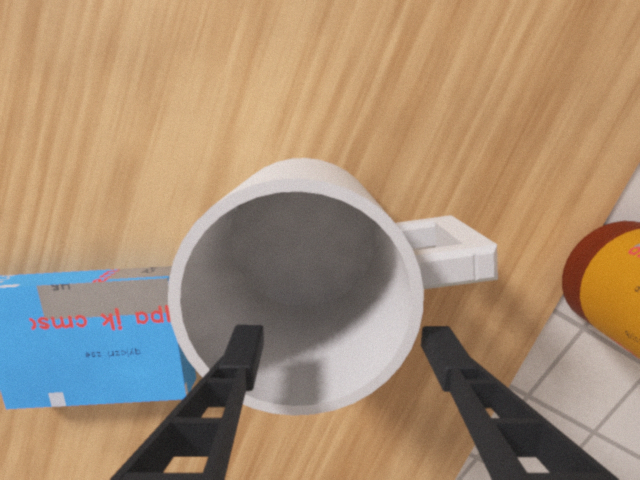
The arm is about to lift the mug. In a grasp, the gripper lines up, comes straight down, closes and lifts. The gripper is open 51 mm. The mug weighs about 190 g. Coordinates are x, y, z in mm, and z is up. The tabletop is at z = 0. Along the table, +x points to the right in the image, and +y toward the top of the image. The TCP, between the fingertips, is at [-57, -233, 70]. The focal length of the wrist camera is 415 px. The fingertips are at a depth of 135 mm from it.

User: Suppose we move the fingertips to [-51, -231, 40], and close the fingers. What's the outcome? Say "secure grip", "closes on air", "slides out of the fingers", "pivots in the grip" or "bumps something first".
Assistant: secure grip
